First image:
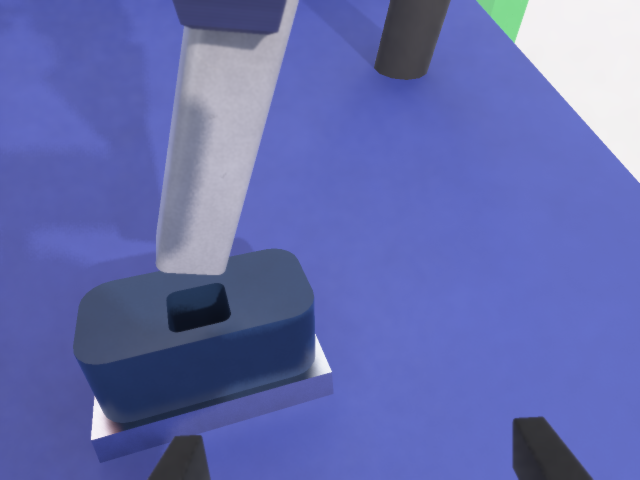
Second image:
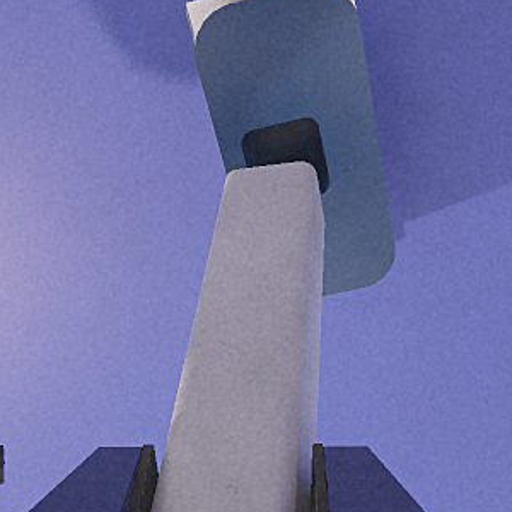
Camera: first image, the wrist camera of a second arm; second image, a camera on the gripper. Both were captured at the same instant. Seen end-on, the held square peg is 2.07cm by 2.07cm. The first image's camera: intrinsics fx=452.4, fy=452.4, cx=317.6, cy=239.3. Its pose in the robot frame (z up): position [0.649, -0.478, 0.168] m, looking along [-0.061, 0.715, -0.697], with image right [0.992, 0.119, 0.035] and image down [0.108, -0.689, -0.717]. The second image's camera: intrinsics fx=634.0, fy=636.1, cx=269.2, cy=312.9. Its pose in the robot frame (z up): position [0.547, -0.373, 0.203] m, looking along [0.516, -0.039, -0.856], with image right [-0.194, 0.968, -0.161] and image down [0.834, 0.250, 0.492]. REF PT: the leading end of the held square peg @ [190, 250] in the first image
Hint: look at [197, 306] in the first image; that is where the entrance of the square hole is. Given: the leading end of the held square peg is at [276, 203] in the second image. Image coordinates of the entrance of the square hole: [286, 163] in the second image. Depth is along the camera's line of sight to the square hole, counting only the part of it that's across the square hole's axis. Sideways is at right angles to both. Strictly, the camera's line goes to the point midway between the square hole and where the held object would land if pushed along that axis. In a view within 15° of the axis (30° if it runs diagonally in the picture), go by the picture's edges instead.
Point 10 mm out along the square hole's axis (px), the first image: [193, 284]
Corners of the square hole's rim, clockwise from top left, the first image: [165, 293], [223, 281], [232, 319], [169, 334]
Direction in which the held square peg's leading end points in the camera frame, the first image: [-0.31, 0.74, 0.59]
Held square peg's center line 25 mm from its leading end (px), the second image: [267, 277]
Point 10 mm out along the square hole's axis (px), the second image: [286, 173]
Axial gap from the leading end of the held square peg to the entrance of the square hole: 26 mm
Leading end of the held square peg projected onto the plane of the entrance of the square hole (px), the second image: [276, 172]
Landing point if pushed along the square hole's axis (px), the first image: [204, 310]

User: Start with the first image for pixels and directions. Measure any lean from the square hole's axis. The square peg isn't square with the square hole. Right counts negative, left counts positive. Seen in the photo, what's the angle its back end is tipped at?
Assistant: -17°

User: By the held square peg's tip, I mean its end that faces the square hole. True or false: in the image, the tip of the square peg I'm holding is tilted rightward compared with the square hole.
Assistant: False

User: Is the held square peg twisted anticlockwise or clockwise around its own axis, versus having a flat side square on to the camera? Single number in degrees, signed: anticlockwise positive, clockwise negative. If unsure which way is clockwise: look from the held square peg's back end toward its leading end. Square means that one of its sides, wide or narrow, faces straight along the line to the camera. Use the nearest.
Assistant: 10

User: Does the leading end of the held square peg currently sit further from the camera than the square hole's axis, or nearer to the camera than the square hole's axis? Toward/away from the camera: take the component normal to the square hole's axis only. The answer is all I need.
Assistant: Nearer

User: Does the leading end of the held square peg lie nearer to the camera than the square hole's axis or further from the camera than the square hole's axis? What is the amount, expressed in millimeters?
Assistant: 3 mm nearer

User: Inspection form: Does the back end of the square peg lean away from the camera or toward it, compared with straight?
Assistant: The back end leans 9° toward the camera.

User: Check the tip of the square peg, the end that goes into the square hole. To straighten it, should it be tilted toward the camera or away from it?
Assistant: Toward the camera

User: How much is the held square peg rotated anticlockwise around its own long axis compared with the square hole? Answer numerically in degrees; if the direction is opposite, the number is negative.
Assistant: -3

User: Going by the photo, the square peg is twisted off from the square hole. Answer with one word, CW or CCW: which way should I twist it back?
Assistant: CCW

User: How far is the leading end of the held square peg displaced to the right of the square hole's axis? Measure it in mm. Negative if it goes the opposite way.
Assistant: 2

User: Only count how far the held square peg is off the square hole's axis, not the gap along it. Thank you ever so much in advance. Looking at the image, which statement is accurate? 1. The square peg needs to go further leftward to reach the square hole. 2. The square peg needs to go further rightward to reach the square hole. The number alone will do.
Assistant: 1

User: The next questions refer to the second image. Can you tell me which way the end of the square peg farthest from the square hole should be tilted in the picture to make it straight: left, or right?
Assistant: Right

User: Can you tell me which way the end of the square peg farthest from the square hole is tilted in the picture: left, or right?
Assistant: Left
